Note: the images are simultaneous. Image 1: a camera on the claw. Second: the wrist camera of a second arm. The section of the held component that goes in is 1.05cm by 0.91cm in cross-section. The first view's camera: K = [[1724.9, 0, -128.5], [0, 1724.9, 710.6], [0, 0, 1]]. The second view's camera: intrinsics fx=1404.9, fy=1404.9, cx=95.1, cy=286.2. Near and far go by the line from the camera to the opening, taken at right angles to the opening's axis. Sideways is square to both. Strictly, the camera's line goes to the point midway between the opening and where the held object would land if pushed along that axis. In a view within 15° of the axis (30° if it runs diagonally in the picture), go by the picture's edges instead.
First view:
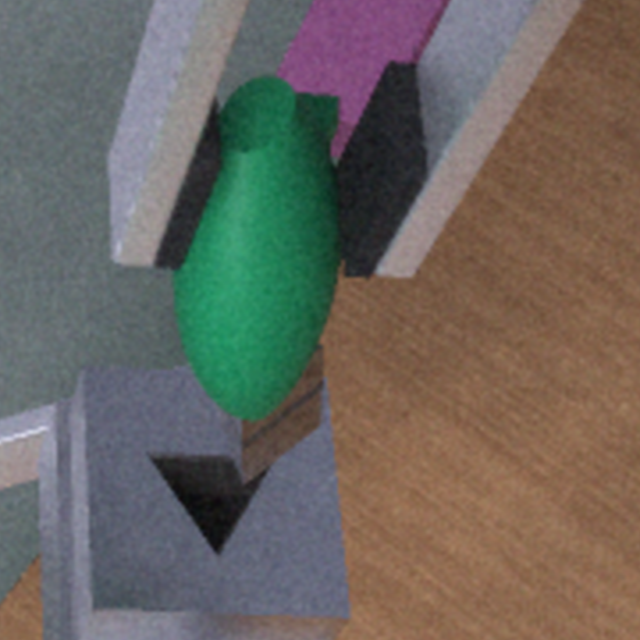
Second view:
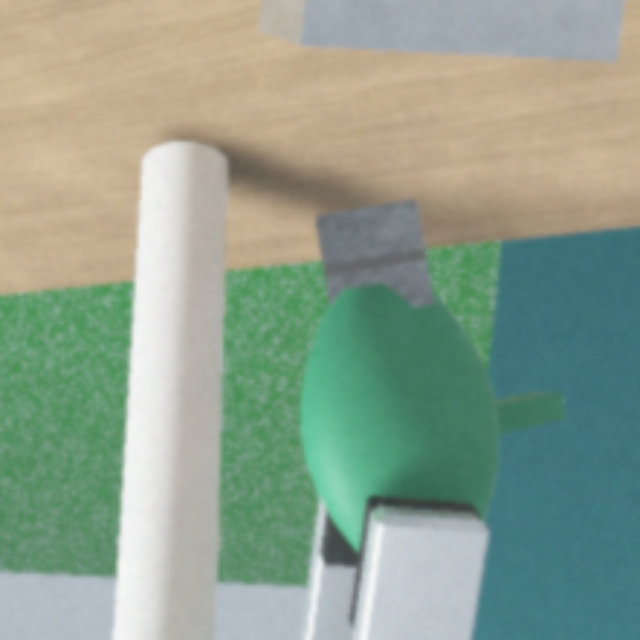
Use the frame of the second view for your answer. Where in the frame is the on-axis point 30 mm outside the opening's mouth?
[392, 329]
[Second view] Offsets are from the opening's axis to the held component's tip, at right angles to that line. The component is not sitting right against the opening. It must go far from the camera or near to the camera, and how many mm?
Far from the camera, by 0.9 mm.
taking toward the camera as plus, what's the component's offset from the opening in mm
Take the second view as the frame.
+0.9 mm
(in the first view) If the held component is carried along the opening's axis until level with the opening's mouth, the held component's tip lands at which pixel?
[216, 524]
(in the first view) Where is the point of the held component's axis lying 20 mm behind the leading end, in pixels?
[258, 286]
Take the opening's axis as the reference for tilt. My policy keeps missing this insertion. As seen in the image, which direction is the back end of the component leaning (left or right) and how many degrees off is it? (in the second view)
Right, 15.2 degrees
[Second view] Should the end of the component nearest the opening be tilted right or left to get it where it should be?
right
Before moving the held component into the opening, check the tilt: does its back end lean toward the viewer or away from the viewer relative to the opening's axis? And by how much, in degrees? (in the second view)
11.3 degrees toward
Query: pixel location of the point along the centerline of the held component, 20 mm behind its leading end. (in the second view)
[396, 397]
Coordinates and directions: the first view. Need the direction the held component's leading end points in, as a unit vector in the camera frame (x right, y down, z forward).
[0.19, 0.55, 0.81]
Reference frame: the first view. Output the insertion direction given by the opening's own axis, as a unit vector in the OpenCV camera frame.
[-0.06, 0.37, 0.93]
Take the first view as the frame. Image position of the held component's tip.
[259, 441]
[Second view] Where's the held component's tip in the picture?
[363, 208]
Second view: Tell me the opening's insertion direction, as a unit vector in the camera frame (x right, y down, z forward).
[0.05, -0.97, -0.23]
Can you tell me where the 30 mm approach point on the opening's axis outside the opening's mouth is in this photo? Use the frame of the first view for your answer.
[292, 327]
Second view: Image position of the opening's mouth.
[421, 45]
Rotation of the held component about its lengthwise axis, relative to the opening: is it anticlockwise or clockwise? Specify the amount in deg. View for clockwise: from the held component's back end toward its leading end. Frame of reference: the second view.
20.4 degrees clockwise
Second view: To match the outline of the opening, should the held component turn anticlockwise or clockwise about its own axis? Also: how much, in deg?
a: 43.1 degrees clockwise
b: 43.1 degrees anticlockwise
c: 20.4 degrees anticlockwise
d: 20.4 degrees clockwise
c
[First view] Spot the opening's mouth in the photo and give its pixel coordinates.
[213, 488]
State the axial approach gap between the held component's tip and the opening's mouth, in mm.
17.1
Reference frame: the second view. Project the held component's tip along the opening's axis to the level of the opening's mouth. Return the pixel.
[379, 43]
